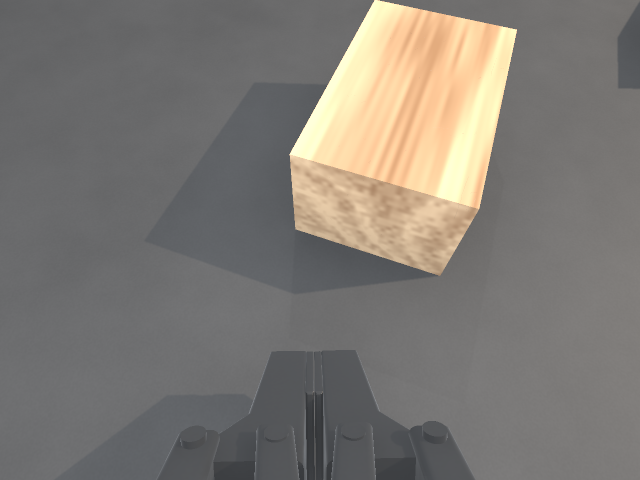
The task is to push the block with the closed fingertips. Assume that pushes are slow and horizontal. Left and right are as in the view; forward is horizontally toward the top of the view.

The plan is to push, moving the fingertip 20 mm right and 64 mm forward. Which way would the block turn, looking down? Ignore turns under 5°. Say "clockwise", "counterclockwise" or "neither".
neither

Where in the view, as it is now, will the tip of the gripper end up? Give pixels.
[369, 206]

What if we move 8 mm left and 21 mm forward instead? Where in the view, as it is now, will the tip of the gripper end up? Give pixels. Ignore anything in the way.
[289, 319]

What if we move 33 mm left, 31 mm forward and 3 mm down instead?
[214, 291]

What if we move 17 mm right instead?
[374, 390]

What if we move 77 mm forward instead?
[315, 177]

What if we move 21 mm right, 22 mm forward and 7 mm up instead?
[387, 308]
